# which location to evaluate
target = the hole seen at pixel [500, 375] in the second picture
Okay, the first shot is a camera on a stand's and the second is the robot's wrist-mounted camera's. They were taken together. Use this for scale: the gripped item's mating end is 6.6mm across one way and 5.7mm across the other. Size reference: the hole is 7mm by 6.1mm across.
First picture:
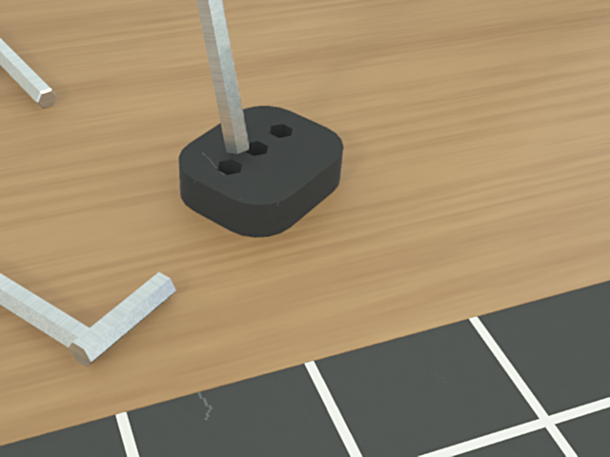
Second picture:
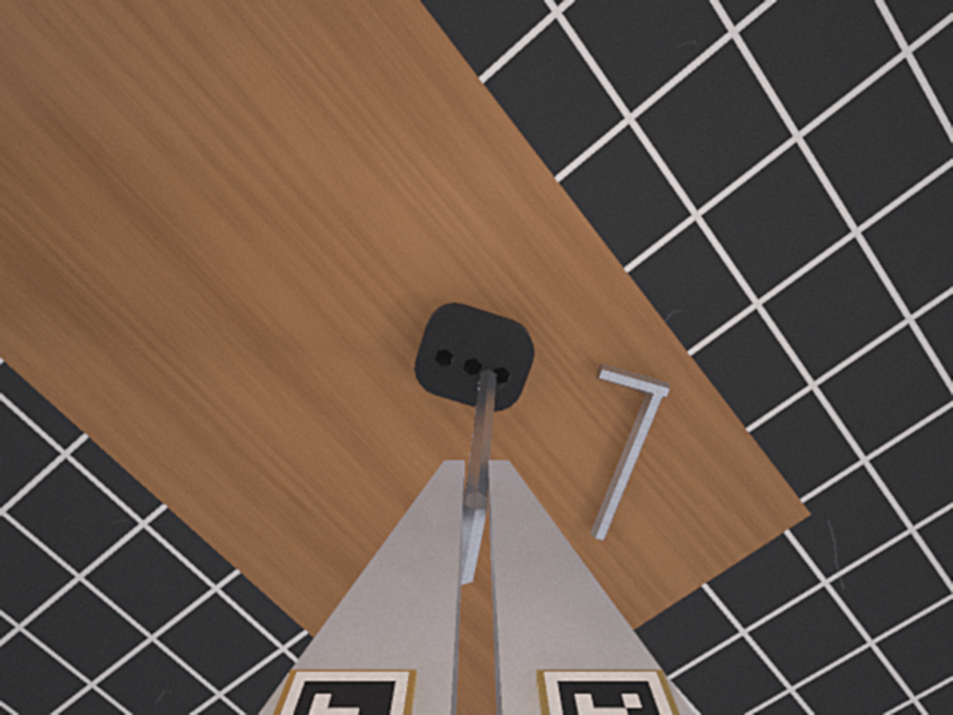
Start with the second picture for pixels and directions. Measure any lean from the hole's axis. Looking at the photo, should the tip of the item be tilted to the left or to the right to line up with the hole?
To the left.
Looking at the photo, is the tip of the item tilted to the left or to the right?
To the right.
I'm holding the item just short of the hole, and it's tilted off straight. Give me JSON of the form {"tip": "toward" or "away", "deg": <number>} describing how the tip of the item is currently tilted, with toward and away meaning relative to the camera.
{"tip": "toward", "deg": 12}
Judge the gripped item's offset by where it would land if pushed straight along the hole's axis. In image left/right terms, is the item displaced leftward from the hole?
Yes
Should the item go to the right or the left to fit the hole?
It should go to the right.
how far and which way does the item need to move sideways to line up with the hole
4.6 mm right
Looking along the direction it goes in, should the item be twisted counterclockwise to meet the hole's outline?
No.
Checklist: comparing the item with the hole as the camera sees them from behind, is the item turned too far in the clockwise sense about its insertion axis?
No
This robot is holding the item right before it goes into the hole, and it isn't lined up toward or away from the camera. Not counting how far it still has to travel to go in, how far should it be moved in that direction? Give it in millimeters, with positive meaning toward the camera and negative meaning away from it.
-0.9 mm
